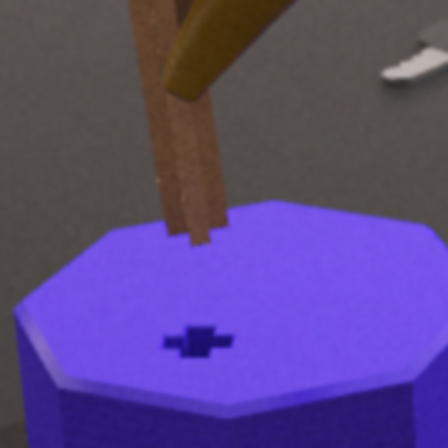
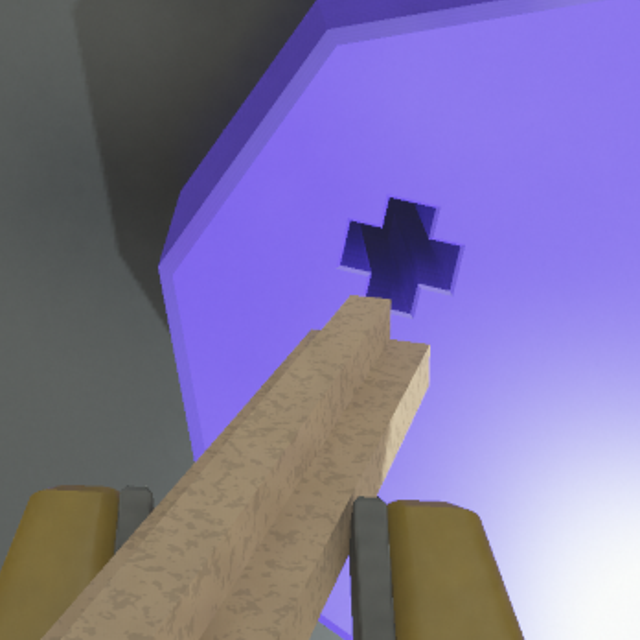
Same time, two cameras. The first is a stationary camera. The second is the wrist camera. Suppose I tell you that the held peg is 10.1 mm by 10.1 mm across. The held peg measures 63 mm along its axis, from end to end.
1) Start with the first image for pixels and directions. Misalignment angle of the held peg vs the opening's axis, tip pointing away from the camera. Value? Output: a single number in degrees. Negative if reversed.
16

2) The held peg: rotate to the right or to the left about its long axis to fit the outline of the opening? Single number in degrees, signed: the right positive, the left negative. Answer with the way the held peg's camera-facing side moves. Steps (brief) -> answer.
Across its tip, its midline runs from (169, 232) to (226, 222)
Matched to the opening, that would run from (169, 228) to (226, 226)
So it's rolled about 12° to the right
Answer: -12

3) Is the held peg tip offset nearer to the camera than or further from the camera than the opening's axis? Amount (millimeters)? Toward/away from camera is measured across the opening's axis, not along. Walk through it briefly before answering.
The first image: tip at (197, 227), opening at (196, 341)
The second image: tip at (370, 354), opening at (400, 256)
Let g be the gap along the axis, d the offset away from the first image's camera, and s the offset to the right in the first image
s ≈ 1.7 mm
In the first image it looks 18.2 mm out along the axis: 0.89 g + 0.45 d = 18.2
In the second image it looks -4.9 mm across the axis (right is positive): 0.93 d - 0.37 s = -4.9
Solving: g = 22.8 mm, d = -4.6 mm
Answer: 4.6 mm nearer

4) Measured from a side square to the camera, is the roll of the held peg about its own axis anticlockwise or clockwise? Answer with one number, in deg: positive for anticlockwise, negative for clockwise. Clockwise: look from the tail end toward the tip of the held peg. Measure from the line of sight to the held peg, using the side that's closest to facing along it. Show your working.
Across its tip, its midline runs from (169, 232) to (226, 222)
Square to the camera, that would run from (169, 231) to (226, 223)
So it's rolled about 1° anticlockwise
Answer: 1
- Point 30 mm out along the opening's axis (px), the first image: (182, 175)
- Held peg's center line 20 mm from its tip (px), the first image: (182, 131)
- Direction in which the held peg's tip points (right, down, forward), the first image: [0.02, 0.75, 0.66]
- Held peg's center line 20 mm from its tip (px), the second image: (313, 440)
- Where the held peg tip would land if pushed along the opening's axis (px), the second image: (353, 268)
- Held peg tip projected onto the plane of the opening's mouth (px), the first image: (208, 353)

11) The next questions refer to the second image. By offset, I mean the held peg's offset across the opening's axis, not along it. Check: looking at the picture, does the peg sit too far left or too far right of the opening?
Too far left

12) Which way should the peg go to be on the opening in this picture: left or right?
right
